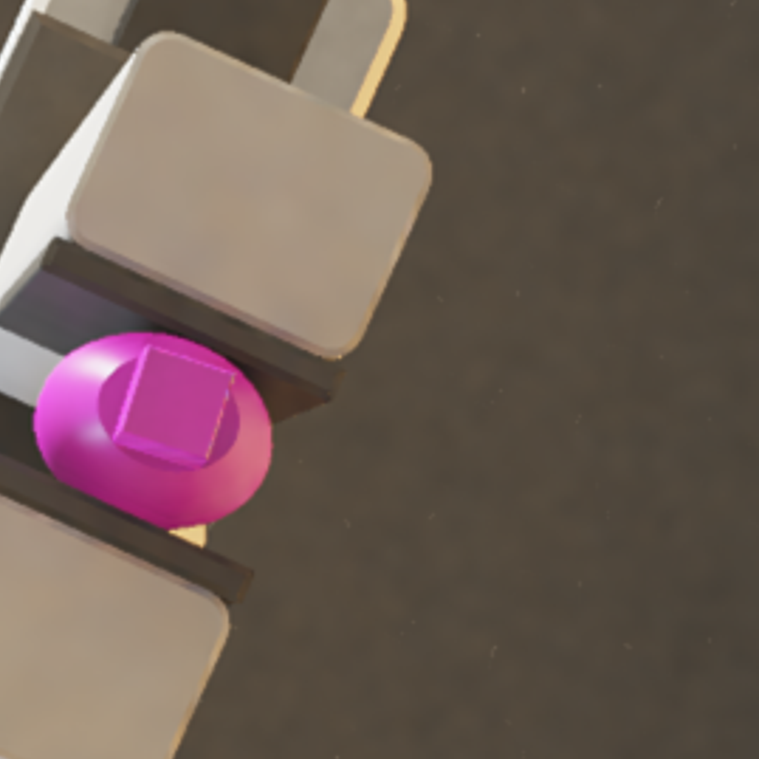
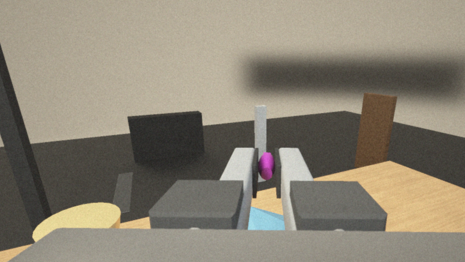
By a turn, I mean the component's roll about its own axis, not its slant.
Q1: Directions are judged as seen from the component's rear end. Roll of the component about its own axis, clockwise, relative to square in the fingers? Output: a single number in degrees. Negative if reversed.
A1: +6.4
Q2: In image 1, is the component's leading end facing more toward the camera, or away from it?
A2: Toward
